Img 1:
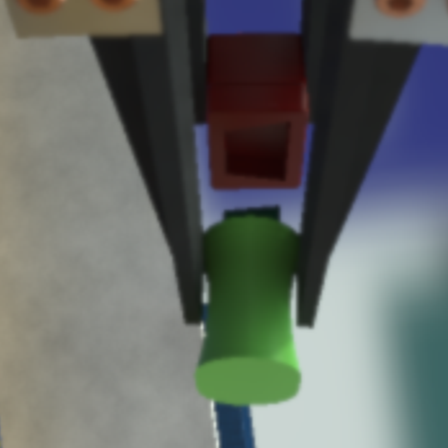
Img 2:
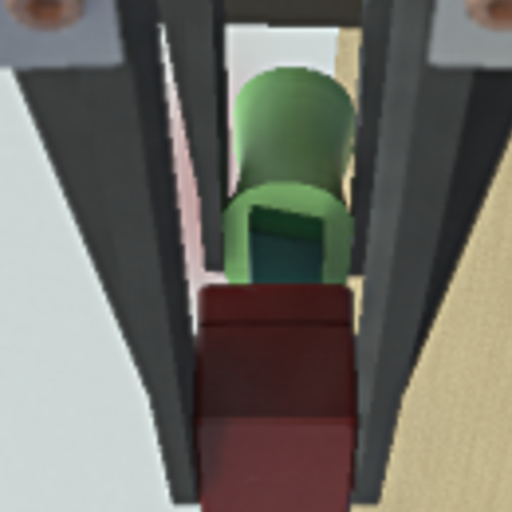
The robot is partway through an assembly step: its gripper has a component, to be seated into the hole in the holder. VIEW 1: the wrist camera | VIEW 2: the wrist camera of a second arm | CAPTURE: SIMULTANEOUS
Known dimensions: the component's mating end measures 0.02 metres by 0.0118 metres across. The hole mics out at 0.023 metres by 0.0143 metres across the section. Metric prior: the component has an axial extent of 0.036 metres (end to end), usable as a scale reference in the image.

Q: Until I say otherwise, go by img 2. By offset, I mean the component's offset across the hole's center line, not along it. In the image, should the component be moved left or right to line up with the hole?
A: Left

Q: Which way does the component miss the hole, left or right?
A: right

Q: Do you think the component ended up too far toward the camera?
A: No

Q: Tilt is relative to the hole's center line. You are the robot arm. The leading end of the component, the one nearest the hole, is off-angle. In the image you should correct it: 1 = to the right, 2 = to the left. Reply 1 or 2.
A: 1
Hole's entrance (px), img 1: x=256, y=153
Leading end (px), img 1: x=251, y=226
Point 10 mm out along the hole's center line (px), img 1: x=257, y=190
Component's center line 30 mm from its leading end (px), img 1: x=248, y=355
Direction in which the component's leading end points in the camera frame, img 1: [0.02, -0.95, 0.30]
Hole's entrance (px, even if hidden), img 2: x=275, y=350
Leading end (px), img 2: x=285, y=276
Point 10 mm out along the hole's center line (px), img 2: x=275, y=299
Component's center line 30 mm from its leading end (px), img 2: x=292, y=153
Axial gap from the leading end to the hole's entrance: 17.6 mm
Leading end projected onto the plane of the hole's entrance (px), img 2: x=286, y=363
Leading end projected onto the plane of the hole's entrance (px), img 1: x=249, y=161
